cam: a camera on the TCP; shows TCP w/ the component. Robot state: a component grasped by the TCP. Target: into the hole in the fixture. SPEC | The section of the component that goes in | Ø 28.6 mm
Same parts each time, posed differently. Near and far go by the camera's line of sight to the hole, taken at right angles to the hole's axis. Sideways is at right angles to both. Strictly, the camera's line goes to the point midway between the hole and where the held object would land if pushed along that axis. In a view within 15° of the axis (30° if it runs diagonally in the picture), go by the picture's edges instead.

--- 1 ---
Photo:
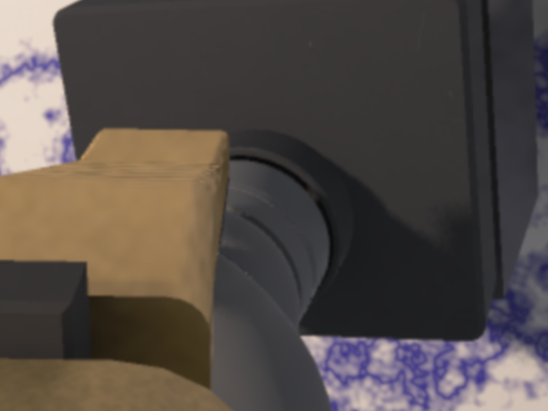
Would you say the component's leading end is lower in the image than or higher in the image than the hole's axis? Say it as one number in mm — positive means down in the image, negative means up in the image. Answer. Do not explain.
0.0
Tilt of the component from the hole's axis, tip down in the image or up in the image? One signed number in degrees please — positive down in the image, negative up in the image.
0.0
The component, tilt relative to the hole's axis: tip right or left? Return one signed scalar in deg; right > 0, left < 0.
0.0
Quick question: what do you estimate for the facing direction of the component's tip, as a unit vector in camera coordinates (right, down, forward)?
[0.26, -0.31, 0.91]

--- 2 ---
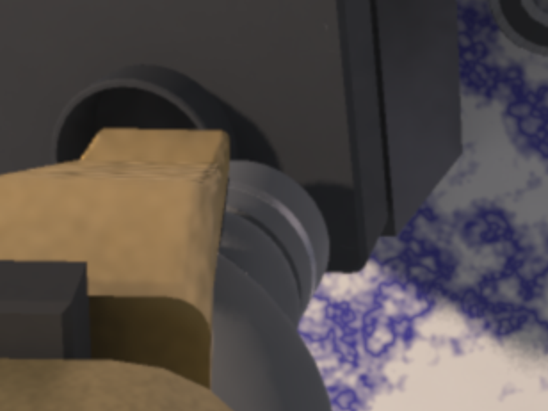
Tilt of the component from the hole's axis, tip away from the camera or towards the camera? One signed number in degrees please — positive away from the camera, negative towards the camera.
0.0
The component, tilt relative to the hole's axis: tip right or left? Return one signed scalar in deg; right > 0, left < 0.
0.0
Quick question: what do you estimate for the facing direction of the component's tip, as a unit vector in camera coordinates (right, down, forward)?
[0.26, -0.31, 0.91]

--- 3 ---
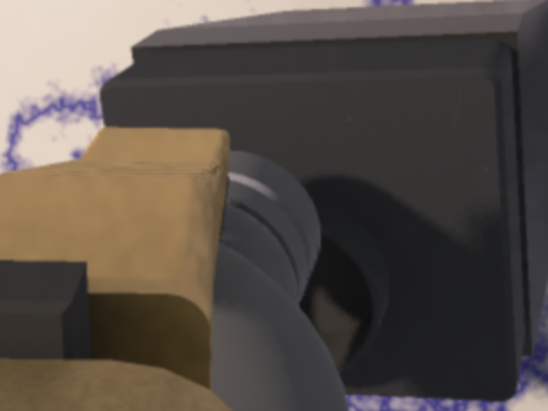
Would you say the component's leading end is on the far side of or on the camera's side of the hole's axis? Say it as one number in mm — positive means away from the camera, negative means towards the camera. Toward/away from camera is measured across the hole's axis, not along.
-10.0
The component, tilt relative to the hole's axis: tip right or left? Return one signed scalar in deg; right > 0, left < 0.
-3.4
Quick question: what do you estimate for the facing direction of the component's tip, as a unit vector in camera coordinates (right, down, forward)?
[0.21, -0.34, 0.92]

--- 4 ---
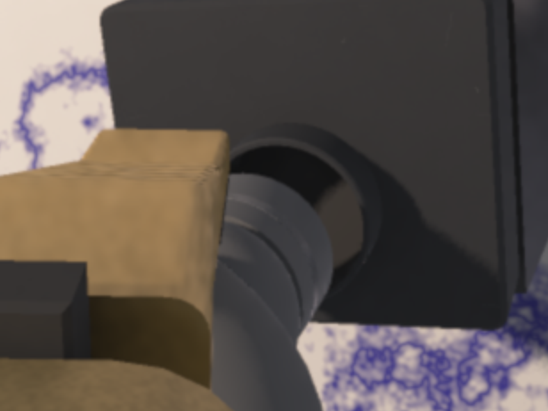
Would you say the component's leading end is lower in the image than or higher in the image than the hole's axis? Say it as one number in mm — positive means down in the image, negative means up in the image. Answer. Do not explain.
0.9
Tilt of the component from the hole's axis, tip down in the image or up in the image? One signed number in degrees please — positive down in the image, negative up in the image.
0.0
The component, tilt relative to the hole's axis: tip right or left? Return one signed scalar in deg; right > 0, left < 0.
0.0
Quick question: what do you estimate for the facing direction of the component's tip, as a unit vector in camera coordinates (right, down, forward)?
[0.29, -0.28, 0.92]

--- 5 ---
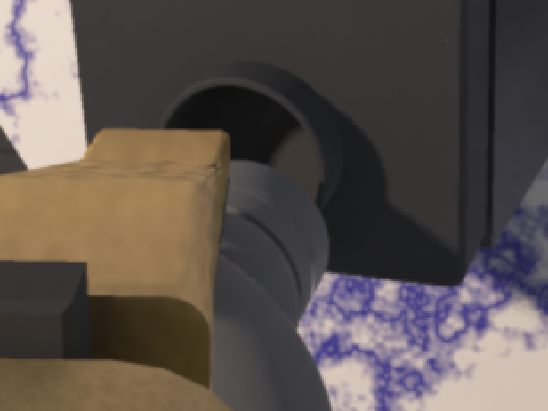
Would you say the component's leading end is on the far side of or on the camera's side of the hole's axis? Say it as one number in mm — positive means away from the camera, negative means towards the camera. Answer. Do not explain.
5.2
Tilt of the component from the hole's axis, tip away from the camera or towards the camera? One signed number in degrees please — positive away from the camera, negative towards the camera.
4.5
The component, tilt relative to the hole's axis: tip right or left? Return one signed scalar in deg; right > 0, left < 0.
-1.9
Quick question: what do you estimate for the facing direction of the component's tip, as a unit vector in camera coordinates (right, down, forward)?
[0.26, -0.31, 0.91]

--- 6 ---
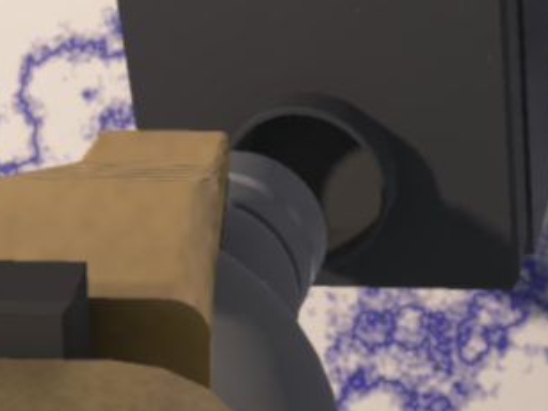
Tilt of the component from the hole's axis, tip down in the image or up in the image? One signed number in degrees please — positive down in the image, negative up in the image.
-1.2
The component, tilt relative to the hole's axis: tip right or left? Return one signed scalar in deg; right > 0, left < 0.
-0.9
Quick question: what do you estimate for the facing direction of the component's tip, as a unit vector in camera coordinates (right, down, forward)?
[0.25, -0.33, 0.91]

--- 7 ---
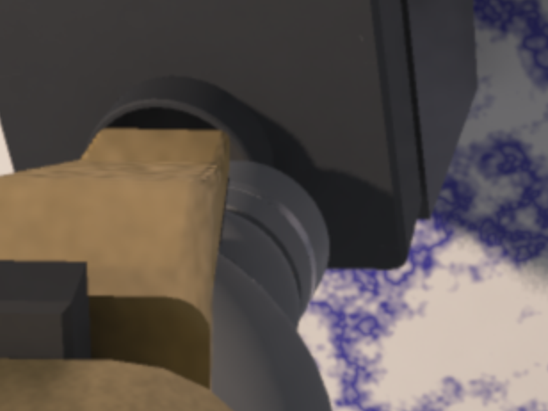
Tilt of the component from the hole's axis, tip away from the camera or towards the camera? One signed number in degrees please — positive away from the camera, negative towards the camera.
6.8
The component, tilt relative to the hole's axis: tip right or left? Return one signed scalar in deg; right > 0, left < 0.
5.7
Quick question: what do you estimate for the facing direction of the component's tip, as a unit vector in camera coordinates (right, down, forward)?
[0.26, -0.31, 0.91]

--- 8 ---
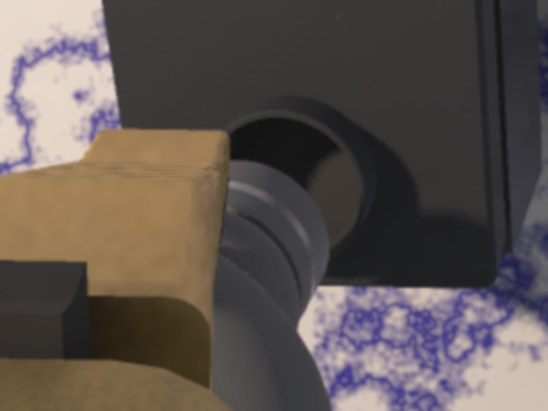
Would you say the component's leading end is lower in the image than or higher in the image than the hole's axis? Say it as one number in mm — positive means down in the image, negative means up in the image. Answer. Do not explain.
-0.2
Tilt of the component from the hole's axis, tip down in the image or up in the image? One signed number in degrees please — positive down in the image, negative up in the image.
0.1
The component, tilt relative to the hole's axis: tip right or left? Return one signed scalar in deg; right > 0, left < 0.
0.1
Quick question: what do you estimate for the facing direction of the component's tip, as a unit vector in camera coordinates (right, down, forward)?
[0.26, -0.31, 0.91]
